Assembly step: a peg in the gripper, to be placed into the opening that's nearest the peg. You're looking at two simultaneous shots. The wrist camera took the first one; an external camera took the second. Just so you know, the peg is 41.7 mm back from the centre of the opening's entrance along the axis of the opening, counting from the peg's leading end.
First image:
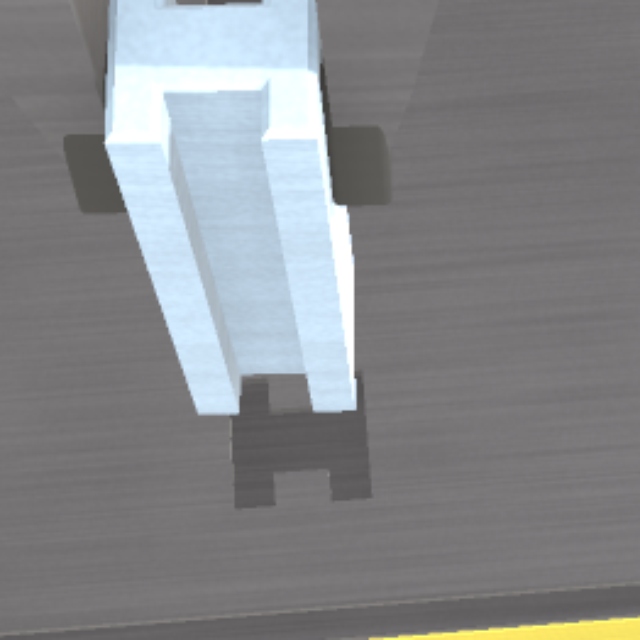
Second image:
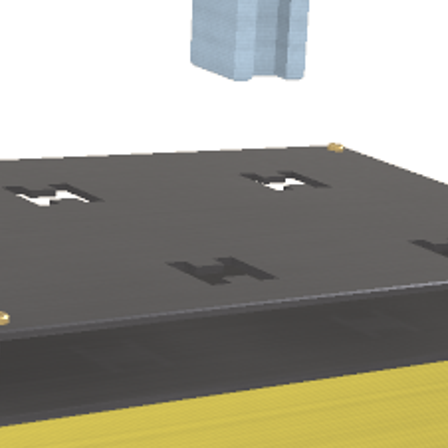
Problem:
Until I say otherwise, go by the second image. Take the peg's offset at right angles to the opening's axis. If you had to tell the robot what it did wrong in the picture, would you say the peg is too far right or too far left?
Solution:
I'd say it's too far right.
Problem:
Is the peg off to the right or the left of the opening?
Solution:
It's off to the right.
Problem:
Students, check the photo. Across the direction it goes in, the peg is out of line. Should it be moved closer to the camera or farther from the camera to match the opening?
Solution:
Farther
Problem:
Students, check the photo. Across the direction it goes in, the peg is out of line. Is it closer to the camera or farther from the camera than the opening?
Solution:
Closer
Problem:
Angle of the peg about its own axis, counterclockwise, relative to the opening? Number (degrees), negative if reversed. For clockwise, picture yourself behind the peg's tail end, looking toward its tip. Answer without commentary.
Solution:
-4
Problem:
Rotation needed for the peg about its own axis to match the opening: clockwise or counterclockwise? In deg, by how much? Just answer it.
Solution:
4° counterclockwise
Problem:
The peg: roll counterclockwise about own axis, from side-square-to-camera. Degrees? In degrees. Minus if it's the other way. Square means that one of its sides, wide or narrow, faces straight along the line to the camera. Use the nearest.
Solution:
33
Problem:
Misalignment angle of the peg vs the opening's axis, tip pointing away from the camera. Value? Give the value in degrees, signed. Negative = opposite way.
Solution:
1
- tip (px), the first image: (277, 342)
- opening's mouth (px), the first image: (299, 438)
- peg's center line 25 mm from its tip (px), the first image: (255, 242)
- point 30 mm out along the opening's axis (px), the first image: (283, 349)
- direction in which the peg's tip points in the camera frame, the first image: [0.00, 0.33, 0.94]
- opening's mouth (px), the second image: (222, 270)
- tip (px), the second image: (246, 73)
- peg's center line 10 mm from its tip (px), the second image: (249, 21)
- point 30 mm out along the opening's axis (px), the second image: (231, 127)
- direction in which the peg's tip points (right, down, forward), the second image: [-0.12, 0.91, 0.40]
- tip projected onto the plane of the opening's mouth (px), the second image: (232, 275)
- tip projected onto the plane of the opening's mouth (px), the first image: (299, 468)
